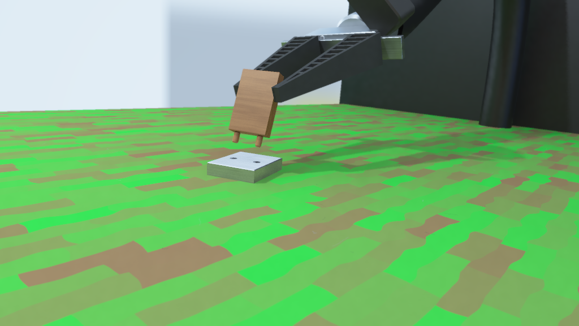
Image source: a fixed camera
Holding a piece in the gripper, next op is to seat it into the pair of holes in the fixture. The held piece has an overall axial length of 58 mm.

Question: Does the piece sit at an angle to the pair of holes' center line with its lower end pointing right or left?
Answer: left

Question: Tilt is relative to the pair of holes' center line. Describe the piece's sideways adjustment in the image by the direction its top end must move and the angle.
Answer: Left, 11°

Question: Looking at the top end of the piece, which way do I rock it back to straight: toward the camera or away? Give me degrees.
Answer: Toward the camera, 17°

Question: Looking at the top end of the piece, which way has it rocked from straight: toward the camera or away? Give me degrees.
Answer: Away from the camera, 17°

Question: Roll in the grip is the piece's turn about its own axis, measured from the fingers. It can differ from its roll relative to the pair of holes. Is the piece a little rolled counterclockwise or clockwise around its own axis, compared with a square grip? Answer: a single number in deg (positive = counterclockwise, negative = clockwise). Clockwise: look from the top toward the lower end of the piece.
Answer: +15

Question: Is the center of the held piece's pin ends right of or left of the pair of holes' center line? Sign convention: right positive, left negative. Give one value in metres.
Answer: +0.0003

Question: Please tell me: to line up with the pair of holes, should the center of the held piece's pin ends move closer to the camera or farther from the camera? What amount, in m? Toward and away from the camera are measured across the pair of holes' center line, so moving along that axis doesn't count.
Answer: Unclear from this view: probably between 0.0080 m closer and 0.0070 m farther. I'd look again from closer, or from another side.

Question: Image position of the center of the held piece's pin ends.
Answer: [246, 144]

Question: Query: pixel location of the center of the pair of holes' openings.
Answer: [245, 160]

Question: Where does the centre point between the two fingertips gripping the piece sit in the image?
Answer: [256, 93]

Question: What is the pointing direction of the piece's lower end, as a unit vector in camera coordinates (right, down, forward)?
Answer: [-0.22, 0.97, -0.09]

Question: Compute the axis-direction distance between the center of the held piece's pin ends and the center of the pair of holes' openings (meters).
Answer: 0.0116 m

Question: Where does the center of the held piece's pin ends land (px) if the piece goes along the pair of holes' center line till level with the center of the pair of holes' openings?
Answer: [245, 159]

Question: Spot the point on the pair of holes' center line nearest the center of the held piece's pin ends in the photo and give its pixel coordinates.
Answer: [245, 145]
